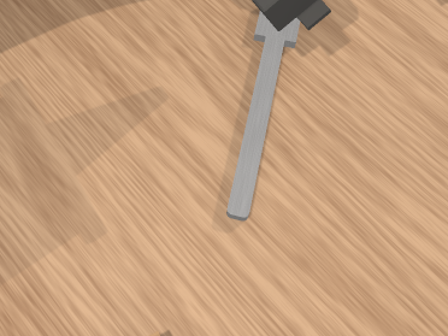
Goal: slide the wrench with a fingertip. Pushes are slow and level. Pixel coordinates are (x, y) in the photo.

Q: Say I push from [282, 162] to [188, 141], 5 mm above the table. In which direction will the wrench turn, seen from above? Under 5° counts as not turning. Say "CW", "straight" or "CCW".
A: CW
